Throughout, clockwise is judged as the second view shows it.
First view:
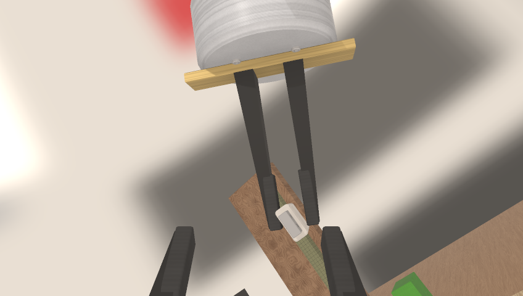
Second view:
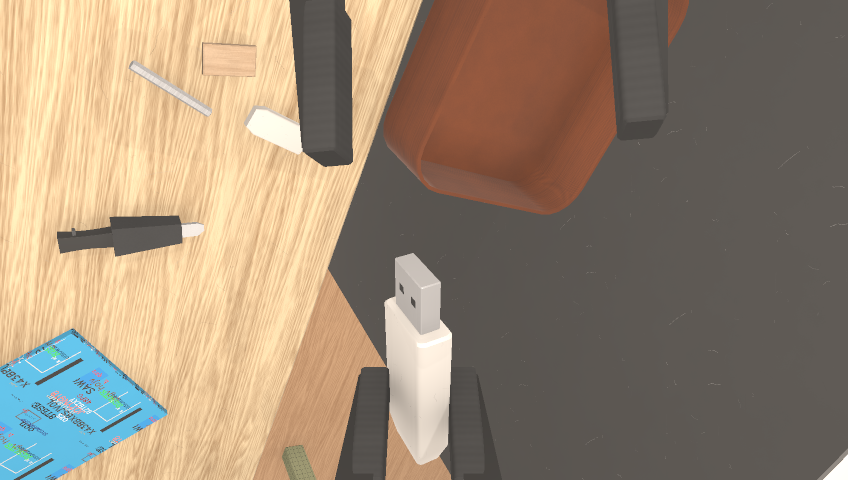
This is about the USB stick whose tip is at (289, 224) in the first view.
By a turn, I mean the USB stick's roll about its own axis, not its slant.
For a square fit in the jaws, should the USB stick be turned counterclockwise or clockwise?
Clockwise
